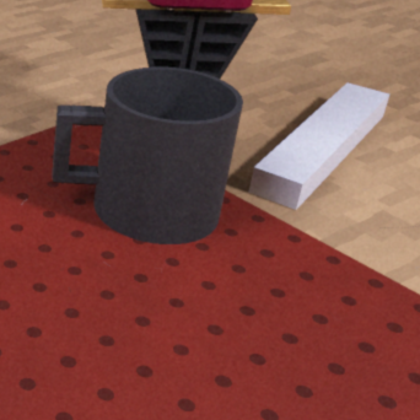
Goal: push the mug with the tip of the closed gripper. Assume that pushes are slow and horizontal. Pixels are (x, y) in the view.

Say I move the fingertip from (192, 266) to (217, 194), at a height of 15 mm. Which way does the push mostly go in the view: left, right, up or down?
up

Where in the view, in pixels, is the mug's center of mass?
(152, 161)

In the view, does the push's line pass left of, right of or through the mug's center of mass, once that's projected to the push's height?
Right of it

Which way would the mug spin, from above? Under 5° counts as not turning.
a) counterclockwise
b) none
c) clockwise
a
